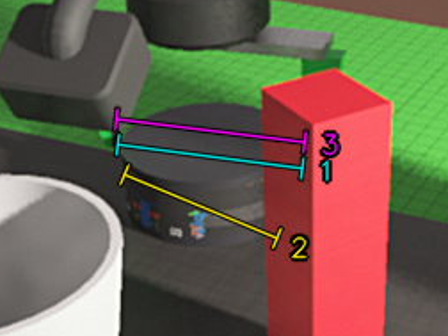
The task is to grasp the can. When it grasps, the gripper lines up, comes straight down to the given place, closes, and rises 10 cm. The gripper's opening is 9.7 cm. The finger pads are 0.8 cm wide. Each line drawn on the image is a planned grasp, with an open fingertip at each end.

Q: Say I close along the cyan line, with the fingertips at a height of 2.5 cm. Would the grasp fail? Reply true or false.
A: false
